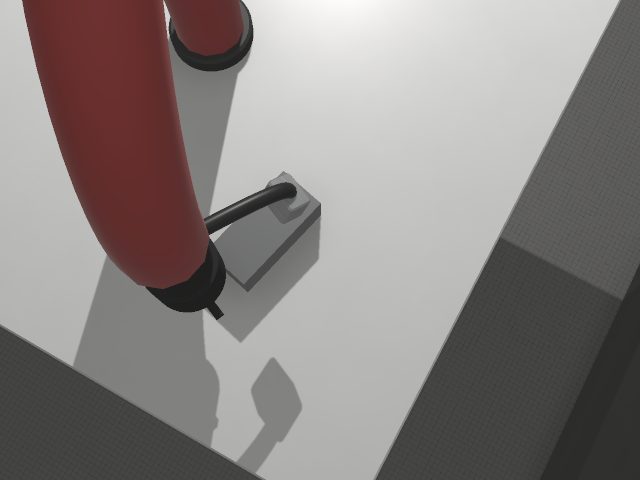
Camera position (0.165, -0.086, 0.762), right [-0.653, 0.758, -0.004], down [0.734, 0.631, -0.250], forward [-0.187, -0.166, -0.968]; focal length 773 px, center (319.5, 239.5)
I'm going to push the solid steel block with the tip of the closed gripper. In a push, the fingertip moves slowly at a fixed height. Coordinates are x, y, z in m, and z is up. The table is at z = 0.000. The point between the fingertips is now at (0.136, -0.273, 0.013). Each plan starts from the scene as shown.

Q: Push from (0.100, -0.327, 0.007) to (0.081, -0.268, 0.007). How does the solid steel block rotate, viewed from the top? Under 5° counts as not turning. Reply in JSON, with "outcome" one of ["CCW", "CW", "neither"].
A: {"outcome": "CCW"}

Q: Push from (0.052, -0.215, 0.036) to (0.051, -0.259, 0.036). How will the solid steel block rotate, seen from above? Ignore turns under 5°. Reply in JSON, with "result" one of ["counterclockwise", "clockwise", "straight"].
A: {"result": "straight"}

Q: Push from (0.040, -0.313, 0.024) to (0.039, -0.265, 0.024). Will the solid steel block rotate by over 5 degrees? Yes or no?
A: Yes

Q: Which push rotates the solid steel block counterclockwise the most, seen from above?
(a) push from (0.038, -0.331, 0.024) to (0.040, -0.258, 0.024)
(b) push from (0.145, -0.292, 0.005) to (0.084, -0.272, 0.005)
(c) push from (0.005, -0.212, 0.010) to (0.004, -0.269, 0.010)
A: (c)
